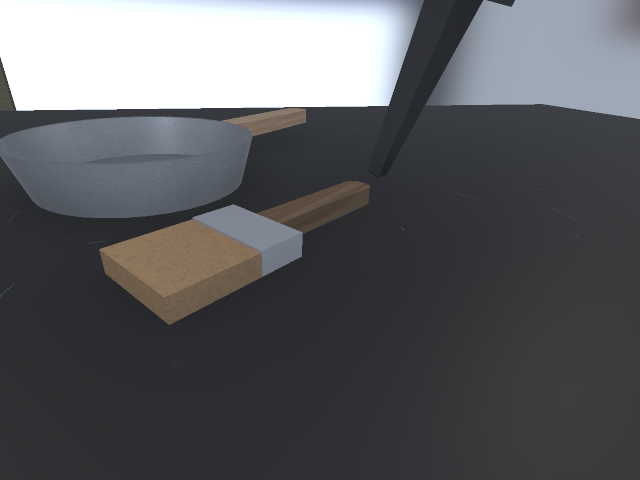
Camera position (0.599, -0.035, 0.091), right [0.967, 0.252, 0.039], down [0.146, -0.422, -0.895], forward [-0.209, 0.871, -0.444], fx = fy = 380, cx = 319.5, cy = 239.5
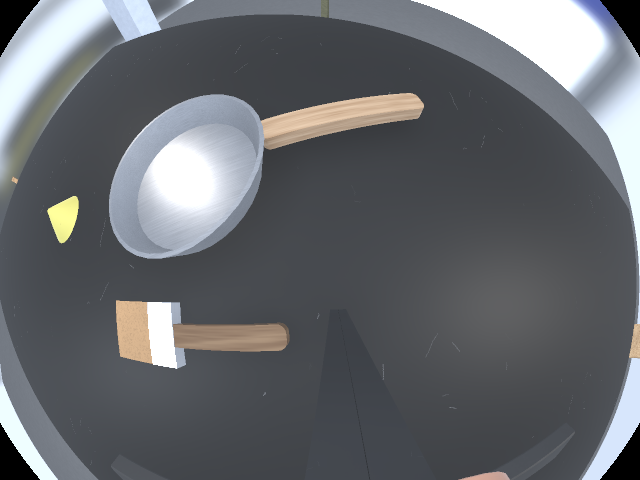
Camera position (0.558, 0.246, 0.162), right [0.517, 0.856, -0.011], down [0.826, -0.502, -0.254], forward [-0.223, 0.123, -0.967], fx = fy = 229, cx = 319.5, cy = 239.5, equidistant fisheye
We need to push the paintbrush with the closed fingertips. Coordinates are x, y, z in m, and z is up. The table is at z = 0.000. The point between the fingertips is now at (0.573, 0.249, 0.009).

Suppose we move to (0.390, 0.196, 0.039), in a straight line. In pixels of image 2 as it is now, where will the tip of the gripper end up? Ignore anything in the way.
(167, 141)

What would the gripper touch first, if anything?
The pan

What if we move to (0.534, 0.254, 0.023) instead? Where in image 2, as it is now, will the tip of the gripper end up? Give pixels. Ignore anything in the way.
(314, 259)

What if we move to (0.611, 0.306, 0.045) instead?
(461, 316)

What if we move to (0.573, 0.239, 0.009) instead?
(325, 323)
